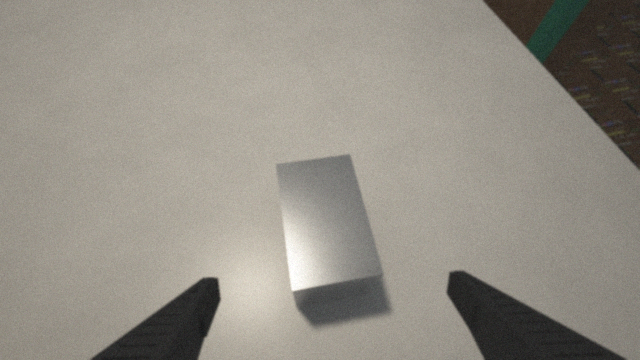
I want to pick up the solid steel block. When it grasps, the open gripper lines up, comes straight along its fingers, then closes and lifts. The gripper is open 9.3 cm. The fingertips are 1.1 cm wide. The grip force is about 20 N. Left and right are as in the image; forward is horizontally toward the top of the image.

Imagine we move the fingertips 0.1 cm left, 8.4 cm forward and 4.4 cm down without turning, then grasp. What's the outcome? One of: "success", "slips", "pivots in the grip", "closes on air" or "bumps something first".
closes on air

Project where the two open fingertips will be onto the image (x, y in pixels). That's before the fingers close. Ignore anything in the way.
(256, 171) and (396, 169)

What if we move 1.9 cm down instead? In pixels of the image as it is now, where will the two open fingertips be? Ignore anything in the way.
(230, 297) and (432, 292)

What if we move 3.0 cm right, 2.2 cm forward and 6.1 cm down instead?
(300, 274) and (451, 270)

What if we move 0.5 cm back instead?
(217, 301) and (449, 294)

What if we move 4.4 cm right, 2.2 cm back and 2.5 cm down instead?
(326, 353) and (534, 346)

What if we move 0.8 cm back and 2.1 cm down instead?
(227, 318) and (433, 312)

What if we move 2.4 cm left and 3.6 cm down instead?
(189, 304) and (374, 299)

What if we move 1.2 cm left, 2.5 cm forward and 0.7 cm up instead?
(197, 223) and (412, 218)
